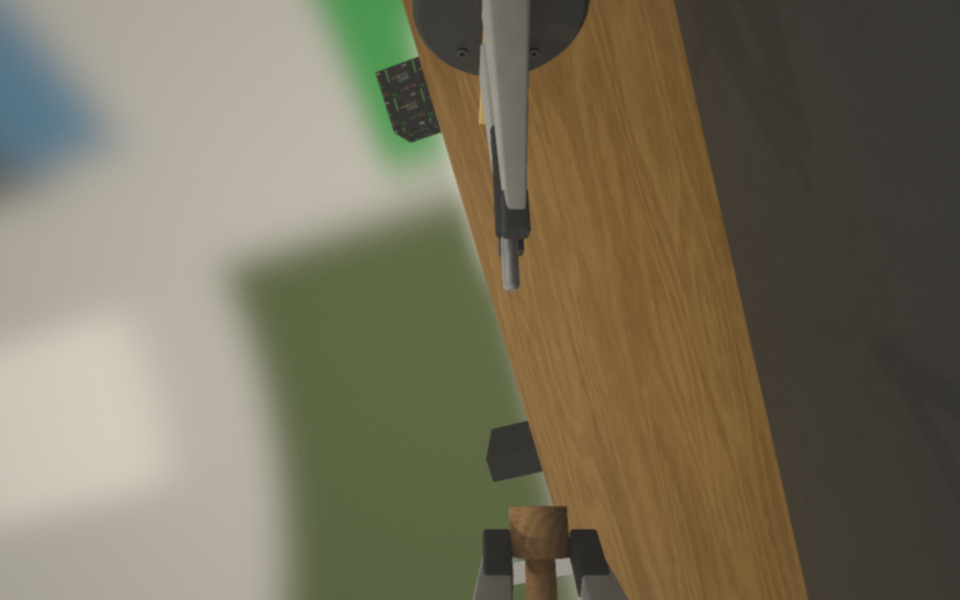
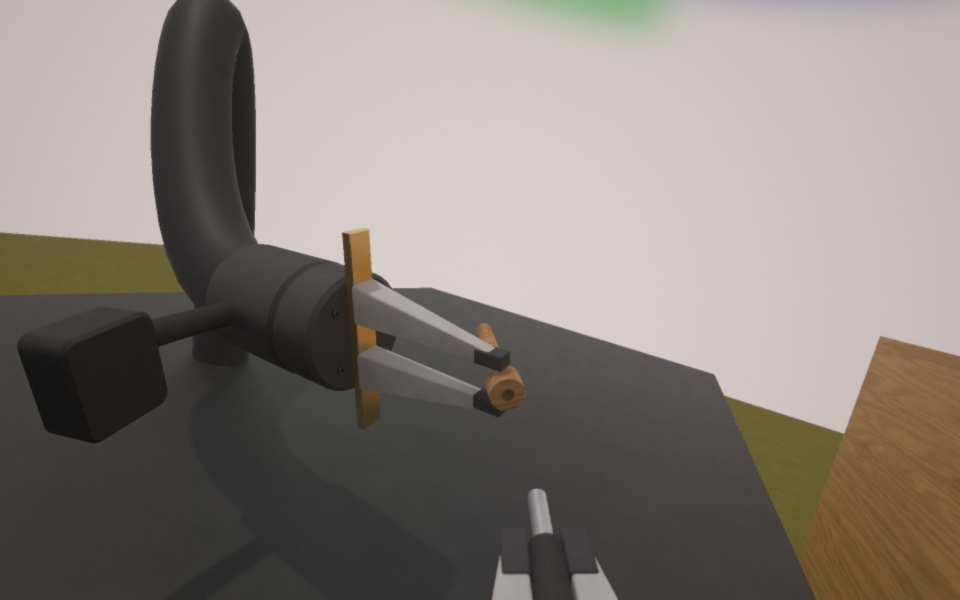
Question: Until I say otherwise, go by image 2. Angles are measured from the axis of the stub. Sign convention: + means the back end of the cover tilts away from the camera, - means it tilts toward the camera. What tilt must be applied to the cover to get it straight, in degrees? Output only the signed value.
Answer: +4
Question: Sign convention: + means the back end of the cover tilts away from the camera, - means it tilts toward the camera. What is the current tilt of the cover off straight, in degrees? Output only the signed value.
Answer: -4
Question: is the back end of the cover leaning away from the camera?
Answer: no
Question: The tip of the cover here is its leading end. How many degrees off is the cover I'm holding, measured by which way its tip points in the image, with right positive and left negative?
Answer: 8°
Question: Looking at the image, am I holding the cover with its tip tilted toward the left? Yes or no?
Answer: No
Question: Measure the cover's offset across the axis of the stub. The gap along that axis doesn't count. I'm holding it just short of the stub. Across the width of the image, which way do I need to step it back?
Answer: To the right.
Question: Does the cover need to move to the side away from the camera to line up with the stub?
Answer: No
